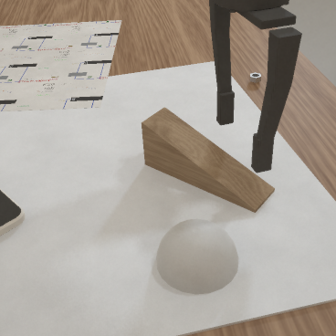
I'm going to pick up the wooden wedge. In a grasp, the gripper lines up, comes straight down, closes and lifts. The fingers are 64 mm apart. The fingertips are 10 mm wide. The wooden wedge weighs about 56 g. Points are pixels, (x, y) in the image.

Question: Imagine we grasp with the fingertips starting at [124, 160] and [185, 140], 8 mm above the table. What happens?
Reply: It slips out as the fingers close.
